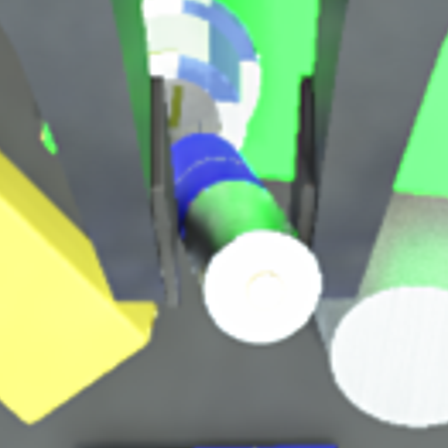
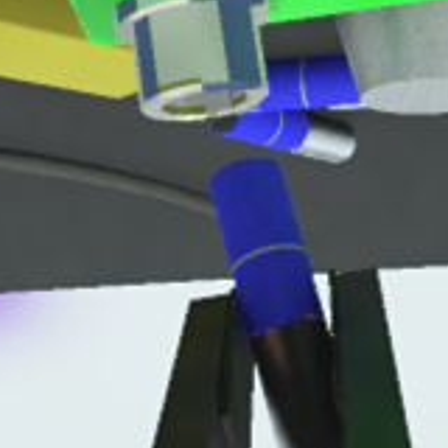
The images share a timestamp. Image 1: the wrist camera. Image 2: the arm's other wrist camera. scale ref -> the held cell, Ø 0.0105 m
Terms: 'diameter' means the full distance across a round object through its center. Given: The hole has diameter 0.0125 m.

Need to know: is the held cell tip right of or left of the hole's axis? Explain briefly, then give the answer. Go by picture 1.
Leading end at (202, 176), hole at (171, 125)
Gap along the axis ≈ 11.1 mm
Pushed straight in, it lands at (203, 131)
Its miss has a component of 32.4 px right
Scale that way ≈ 8.11 px/mm
Offset = 32.4 / 8.11 = 4.0 mm
Final answer: Right

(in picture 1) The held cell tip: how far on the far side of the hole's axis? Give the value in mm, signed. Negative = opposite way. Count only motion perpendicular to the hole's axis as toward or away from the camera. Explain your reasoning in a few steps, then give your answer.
Picture 1: leading end at (202, 176), hole at (171, 125)
Picture 2: leading end at (244, 175), hole at (205, 103)
Let g be the gap along the axis, d the offset away from picture 1's camera, and s the offset to the right in picture 1
s ≈ 4.0 mm
In picture 1 it looks 5.7 mm out along the axis: 0.46 g + 0.89 d - 0.02 s = 5.7
In picture 2 it looks 10.8 mm out along the axis: 0.97 g + 0.25 d - 0.02 s = 10.8
Solving: g = 11.0 mm, d = 0.8 mm
Final answer: 0.8

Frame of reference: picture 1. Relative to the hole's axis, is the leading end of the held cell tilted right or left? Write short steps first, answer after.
Leading end at (202, 176)
30 mm back along its center line: (240, 245)
If it were straight, that would be at (200, 323)
The difference has a component of 36.4 px right
At about 9.94 px/mm, that's 36.4 / 9.94 = 3.7 mm
Its rear end leans asin(3.7 / 30) = 7° that way, so its leading end points left
Final answer: Left

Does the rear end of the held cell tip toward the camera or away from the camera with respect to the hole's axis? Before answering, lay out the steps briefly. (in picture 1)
Leading end at (202, 176)
30 mm back along its center line: (240, 245)
If it were straight, that would be at (200, 323)
The difference has a component of 70.8 px toward the camera
At about 8.37 px/mm, that's 70.8 / 8.37 = 8.5 mm
Its rear end leans asin(8.5 / 30) = 16° that way, so its leading end points away from the camera
Final answer: Toward
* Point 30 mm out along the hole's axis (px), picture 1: (164, 256)
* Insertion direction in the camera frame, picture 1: [-0.01, -0.66, 0.76]
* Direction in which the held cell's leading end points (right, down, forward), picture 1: [-0.15, -0.41, 0.90]
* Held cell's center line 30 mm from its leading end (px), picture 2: (300, 376)
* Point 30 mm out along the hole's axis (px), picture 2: (236, 314)
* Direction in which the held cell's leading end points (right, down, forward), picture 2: [-0.26, -0.83, 0.50]
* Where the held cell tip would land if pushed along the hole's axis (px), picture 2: (233, 99)
